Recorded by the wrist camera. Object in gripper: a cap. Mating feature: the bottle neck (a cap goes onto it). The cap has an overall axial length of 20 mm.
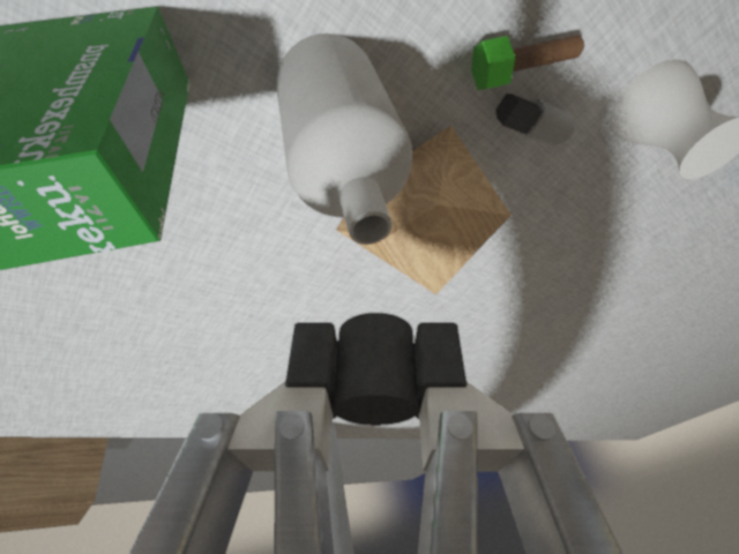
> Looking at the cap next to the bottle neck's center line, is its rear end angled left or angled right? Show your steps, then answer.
Leading end at (376, 332)
20 mm back along its center line: (376, 411)
If it were straight, that would be at (395, 408)
The difference has a component of 19.6 px left
At about 4.56 px/mm, that's 19.6 / 4.56 = 4.3 mm
Its rear end leans asin(4.3 / 20) = 12° that way, so its leading end points right
Final answer: left
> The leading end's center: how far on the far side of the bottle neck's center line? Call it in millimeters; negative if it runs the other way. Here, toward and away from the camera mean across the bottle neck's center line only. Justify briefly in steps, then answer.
Leading end at (376, 332), bottle neck at (370, 229)
Gap along the axis ≈ 34.2 mm
Pushed straight on, it lands at (351, 238)
Its miss has a component of 3.2 px away from the camera
Scale that way ≈ 2.33 px/mm
Offset = 3.2 / 2.33 = 1.4 mm
Final answer: +1.4
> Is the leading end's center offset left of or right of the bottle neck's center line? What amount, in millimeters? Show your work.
Leading end at (376, 332), bottle neck at (370, 229)
Gap along the axis ≈ 34.2 mm
Pushed straight on, it lands at (351, 238)
Its miss has a component of 20.7 px left
Scale that way ≈ 3.27 px/mm
Offset = 20.7 / 3.27 = 6.3 mm
Final answer: 6.3 mm left
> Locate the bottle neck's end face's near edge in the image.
(366, 213)
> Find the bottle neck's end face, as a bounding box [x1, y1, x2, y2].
[348, 212, 392, 245]
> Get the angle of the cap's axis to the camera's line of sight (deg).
59
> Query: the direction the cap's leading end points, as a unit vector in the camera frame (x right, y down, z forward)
[0.00, -0.78, 0.62]
